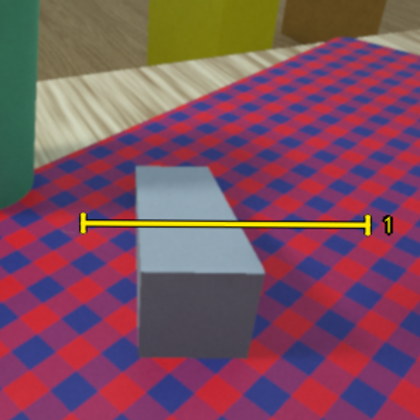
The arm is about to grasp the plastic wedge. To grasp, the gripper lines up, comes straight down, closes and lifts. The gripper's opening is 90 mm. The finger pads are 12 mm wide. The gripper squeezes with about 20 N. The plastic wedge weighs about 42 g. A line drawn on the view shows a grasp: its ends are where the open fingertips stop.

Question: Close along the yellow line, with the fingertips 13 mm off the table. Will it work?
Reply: Yes
